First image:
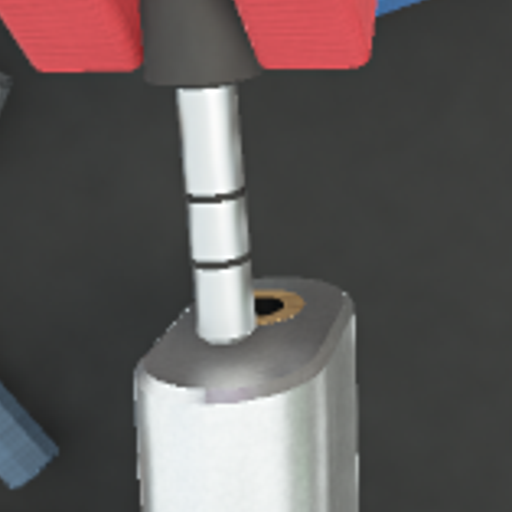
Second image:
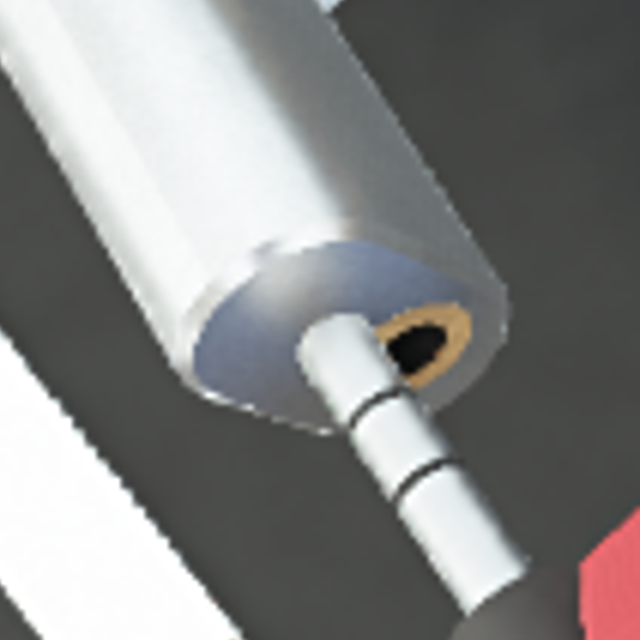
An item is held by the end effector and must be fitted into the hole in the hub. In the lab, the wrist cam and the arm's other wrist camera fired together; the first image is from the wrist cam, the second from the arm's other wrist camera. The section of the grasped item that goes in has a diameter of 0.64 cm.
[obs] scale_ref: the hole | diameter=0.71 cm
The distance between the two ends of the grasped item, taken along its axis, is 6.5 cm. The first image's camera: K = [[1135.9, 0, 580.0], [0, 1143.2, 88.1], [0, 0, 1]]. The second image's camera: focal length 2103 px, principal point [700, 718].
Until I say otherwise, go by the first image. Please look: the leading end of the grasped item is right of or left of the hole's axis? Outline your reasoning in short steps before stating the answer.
Tip at [228, 336], hole at [255, 307]
Gap along the axis ≈ 1.3 mm
Pushed straight in, it lands at [228, 348]
Its miss has a component of 28.3 px left
Scale that way ≈ 8.76 px/mm
Offset = 28.3 / 8.76 = 3.2 mm
=> left

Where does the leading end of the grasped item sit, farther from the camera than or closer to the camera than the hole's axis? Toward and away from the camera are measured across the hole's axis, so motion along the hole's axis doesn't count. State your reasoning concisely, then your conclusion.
The first image: tip at [228, 336], hole at [255, 307]
The second image: tip at [327, 332], hole at [409, 352]
Let g be the gap along the axis, d the offset away from the first image's camera, and s the offset to the right in the first image
s ≈ -3.2 mm
In the first image it looks -3.0 mm out along the axis: 0.93 g + 0.36 d = -3.0
In the second image it looks -4.9 mm across the axis (right is positive): 0.62 d - 0.79 s = -4.9
Solving: g = 1.4 mm, d = -12.0 mm
=> closer

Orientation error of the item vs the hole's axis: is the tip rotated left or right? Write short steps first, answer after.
Tip at [228, 336]
30 mm back along its center line: [205, 75]
If it were straight, that would be at [216, 76]
The difference has a component of 11.1 px left
At about 9.62 px/mm, that's 11.1 / 9.62 = 1.2 mm
Its back end leans asin(1.2 / 30) = 2° that way, so its tip points right
=> right
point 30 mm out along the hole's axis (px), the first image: [245, 69]
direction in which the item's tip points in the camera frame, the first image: [0.03, 0.98, 0.18]
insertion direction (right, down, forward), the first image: [-0.01, 0.98, 0.18]
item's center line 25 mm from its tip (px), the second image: [483, 566]
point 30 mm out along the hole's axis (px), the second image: [579, 627]
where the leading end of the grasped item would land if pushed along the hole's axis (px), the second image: [319, 320]

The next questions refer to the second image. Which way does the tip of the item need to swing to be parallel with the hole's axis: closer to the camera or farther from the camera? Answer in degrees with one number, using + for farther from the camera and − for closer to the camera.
-1

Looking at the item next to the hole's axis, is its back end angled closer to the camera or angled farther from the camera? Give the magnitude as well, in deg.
closer, 1°
